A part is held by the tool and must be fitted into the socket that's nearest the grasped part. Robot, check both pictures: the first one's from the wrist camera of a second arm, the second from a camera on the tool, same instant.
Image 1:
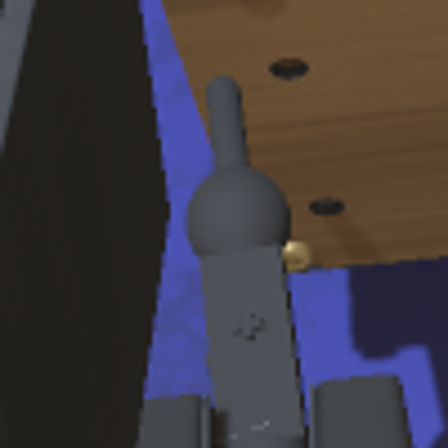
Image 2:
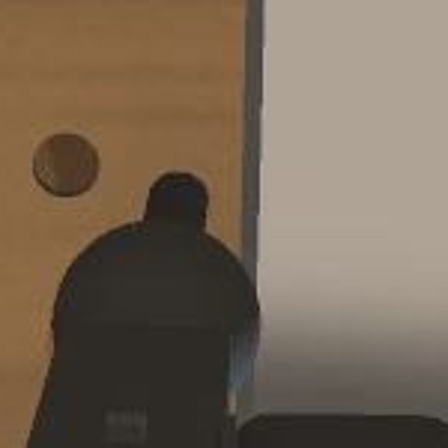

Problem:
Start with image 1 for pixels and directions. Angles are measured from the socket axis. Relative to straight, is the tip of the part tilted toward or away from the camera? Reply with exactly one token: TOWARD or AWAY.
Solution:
AWAY
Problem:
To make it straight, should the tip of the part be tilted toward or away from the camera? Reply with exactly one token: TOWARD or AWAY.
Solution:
TOWARD
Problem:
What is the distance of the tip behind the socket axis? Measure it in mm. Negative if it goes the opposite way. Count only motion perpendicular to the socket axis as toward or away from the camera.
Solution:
-0.5
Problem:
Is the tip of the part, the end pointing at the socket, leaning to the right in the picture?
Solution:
No
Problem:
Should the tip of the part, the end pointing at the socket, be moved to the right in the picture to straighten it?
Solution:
Yes
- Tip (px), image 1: (222, 85)
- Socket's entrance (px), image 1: (289, 68)
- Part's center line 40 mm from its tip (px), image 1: (256, 372)
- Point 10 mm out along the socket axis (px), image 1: (292, 142)
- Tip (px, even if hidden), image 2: (179, 194)
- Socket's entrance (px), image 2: (66, 165)
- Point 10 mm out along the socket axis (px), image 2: (60, 198)
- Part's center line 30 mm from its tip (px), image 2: (141, 409)
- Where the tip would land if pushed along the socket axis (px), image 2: (178, 187)
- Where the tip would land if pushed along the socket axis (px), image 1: (221, 68)
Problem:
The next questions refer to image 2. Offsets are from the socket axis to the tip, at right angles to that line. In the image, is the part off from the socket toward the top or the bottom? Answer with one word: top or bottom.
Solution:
bottom
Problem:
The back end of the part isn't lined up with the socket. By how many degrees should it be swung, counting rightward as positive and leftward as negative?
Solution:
+5°
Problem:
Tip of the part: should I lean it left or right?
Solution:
Left.
